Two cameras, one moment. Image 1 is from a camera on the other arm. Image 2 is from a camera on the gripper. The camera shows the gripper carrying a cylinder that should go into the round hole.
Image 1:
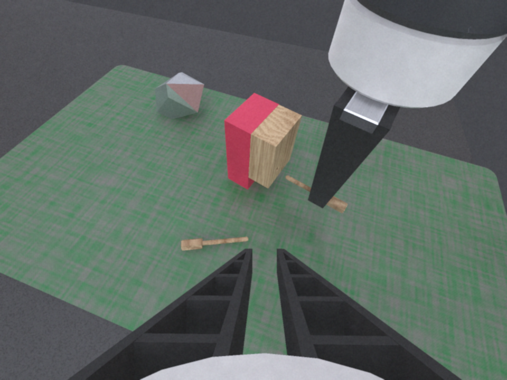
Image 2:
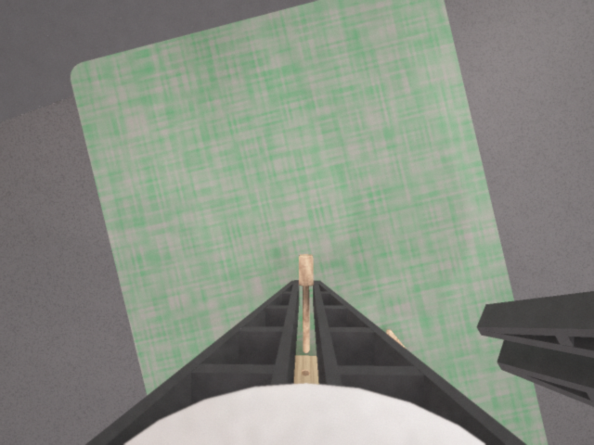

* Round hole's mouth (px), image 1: (277, 168)
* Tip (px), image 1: (285, 176)
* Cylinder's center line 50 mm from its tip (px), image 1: (334, 202)
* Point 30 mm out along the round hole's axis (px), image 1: (305, 183)
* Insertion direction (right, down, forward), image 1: [-0.84, -0.48, 0.25]
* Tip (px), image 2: (306, 352)
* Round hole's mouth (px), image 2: (305, 372)
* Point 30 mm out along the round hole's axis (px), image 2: (305, 323)
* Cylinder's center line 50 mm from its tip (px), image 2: (305, 272)
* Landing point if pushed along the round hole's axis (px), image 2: (306, 368)
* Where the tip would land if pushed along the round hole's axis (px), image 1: (276, 171)
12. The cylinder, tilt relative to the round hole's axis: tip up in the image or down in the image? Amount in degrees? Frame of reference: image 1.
0°
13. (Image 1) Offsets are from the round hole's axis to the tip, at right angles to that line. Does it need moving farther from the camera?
No.
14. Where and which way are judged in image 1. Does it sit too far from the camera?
Yes.
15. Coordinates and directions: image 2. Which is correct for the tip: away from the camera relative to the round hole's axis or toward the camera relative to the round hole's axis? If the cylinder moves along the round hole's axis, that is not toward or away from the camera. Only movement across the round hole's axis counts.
Away
